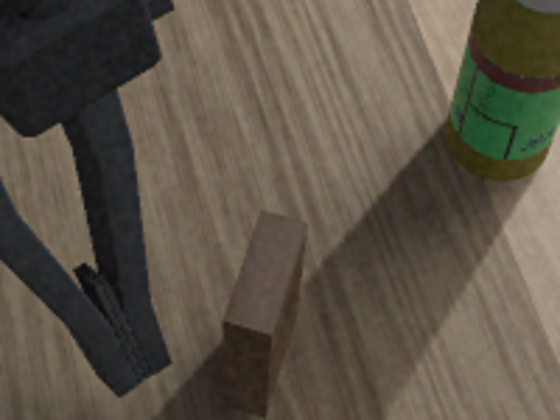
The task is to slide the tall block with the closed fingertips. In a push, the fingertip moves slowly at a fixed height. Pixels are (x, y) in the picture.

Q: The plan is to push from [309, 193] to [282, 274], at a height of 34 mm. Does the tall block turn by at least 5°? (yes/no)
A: no
